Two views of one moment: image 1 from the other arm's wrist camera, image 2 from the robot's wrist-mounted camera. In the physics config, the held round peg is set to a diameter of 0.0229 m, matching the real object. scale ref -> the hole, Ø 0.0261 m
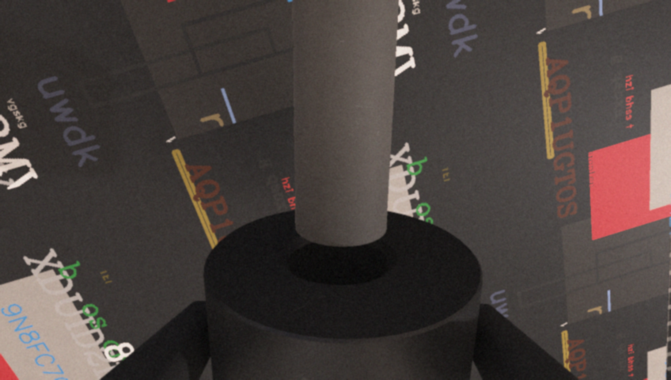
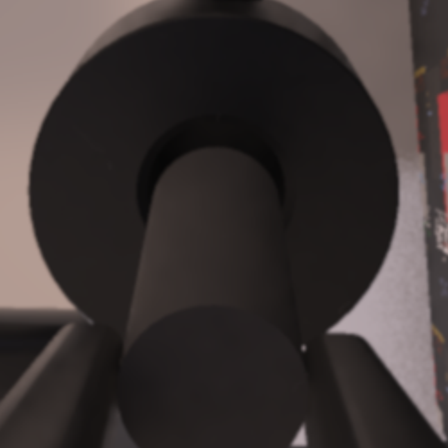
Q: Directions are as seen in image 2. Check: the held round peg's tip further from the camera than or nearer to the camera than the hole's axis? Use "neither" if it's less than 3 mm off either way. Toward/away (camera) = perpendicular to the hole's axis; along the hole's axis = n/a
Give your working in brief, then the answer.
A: Image 2: tip at [216, 208], hole at [216, 192]
Image 1: tip at [340, 226], hole at [338, 254]
Let g be the gap along the axis, d the offset away from image 2's camera, and s the offset to the right in image 2
s ≈ 0.0 mm
In image 2 it looks 3.0 mm out along the axis: 0.3 g + 0.95 d = 3.0
In image 1 it looks 7.2 mm out along the axis: 0.89 g + 0.03 d + 0.46 s = 7.2
Solving: g = 8.1 mm, d = 0.6 mm
So: neither

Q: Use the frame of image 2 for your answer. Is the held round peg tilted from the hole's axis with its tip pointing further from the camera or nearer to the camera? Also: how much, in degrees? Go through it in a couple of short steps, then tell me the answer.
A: If it were straight, the held round peg would be seen about 18° from end-on
It's seen about 18° from end-on
Its back end leans 18 - 18 = 0°
So: 0°

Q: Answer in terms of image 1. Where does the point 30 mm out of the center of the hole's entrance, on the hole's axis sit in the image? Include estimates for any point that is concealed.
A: [340, 141]

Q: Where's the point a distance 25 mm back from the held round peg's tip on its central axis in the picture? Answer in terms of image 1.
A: [342, 129]

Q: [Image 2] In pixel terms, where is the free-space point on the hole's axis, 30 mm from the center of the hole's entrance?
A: [215, 248]

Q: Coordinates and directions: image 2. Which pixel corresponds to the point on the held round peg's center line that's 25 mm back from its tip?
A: [215, 259]

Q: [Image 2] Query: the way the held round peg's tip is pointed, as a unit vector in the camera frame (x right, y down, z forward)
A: [0.03, -0.23, 0.97]

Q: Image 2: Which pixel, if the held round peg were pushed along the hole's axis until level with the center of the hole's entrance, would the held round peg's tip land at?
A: [216, 195]

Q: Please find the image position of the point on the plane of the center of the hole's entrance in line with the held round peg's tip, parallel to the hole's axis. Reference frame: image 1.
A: [340, 254]
